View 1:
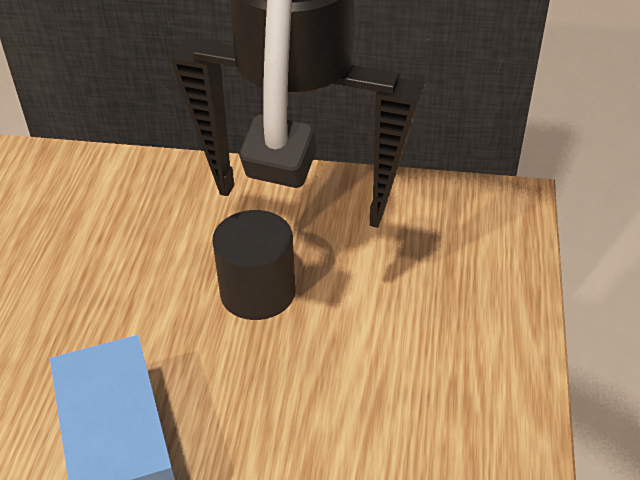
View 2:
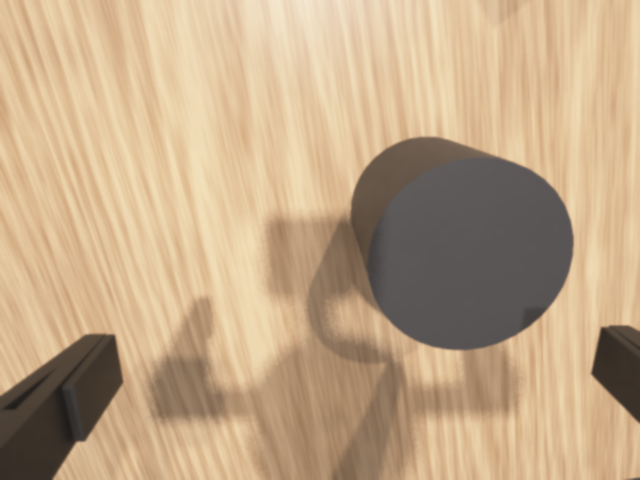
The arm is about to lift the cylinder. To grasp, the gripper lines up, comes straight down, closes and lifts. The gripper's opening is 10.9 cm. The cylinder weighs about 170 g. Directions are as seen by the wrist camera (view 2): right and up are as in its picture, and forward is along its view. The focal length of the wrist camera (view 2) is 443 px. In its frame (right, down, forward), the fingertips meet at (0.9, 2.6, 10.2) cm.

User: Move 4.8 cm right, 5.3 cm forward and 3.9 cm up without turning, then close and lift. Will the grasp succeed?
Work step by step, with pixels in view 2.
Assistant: Open fingertips: (326, 205) and (637, 201)
Their height above the table: 3.6 cm
Way in: clear.
The fingers overlap it by 2.6 cm from their tips.
Width at the pads: 5.9 cm
Once gripped, the pads press on it about 15° from head-on.
Weight: about 170 g
Center of mass: (441, 230), 1.1 cm horizontally from the middle of where it's gripped
The pads can hold that.
Answer: Yes

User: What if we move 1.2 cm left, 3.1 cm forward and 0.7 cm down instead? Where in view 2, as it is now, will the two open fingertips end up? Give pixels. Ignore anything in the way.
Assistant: (125, 354) and (489, 348)

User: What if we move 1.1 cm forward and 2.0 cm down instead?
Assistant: (139, 424) and (568, 416)

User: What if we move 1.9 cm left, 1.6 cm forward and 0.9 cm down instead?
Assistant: (75, 377) and (484, 370)
